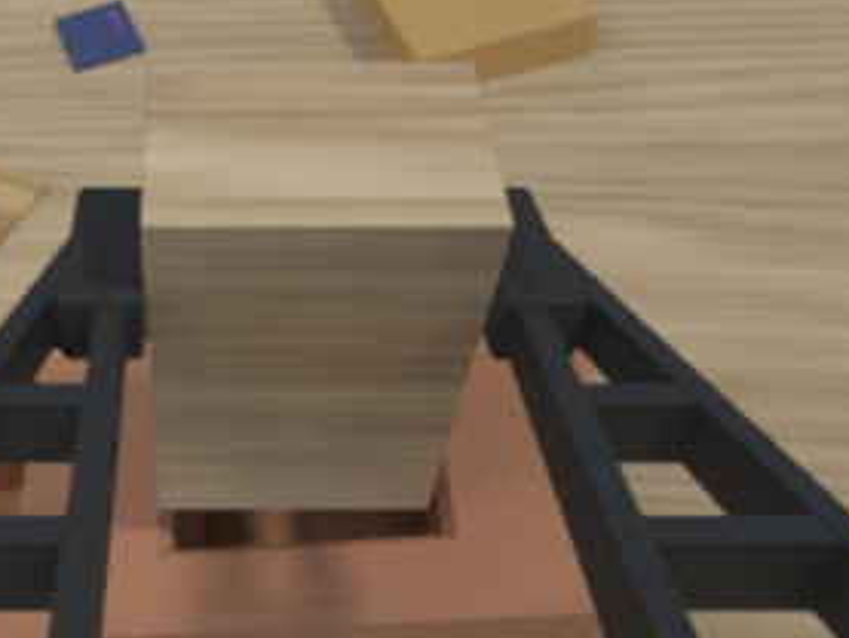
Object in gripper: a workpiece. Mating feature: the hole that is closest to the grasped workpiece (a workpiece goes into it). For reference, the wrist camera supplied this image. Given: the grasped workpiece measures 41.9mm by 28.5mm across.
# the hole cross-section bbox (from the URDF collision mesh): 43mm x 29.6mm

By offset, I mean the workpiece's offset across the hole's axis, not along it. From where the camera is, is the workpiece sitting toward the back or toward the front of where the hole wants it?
back
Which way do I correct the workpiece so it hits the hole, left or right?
right
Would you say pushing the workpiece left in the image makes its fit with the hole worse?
Yes
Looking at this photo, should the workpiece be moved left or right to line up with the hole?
It should be moved right.
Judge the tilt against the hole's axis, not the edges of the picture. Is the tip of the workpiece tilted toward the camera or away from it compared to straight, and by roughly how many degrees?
Away from the camera, 5°
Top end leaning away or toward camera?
toward
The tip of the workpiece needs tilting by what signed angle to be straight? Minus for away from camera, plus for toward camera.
+5°
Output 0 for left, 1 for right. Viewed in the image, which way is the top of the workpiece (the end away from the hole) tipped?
1
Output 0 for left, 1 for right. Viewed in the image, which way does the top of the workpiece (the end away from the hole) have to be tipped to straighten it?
0
